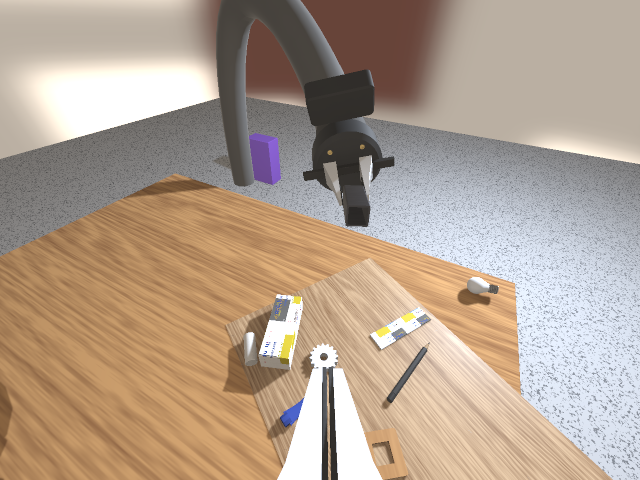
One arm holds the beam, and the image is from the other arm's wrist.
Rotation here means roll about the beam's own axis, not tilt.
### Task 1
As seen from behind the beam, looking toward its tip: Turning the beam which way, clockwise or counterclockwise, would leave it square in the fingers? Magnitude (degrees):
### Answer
11° clockwise
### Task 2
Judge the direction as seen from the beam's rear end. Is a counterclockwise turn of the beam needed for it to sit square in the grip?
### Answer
No
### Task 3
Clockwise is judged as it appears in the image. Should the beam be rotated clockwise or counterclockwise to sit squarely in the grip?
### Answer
Counterclockwise
